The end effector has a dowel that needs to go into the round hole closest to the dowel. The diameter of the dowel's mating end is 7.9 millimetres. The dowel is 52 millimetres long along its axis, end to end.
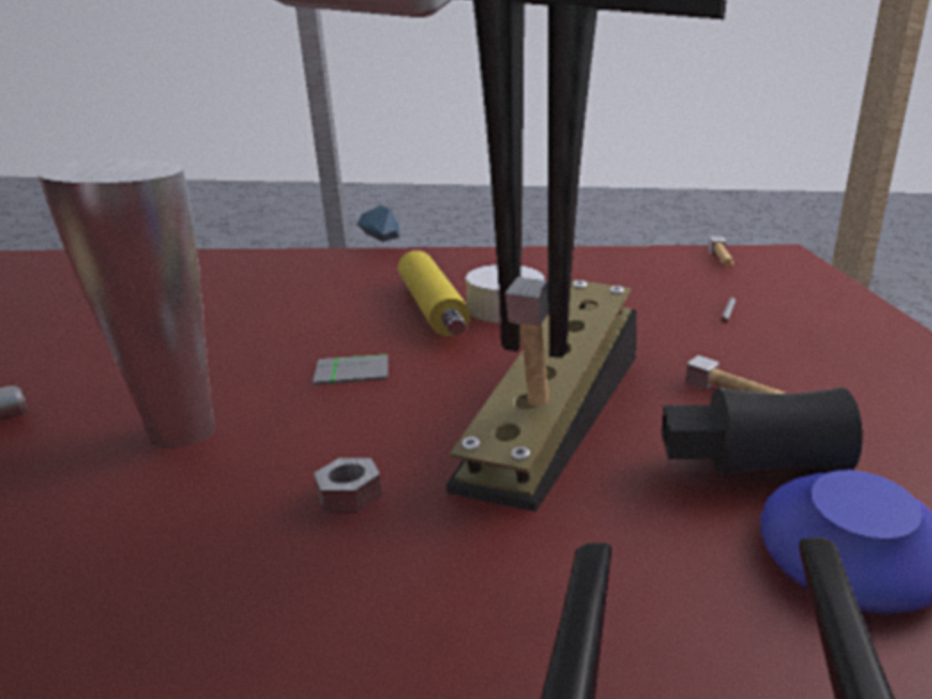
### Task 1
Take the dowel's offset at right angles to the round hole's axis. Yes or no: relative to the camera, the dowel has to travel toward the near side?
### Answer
No
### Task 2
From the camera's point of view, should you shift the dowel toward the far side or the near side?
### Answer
The far side
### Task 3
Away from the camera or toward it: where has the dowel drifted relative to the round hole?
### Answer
Toward it
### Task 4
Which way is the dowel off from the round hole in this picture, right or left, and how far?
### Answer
Right, 4.6 mm
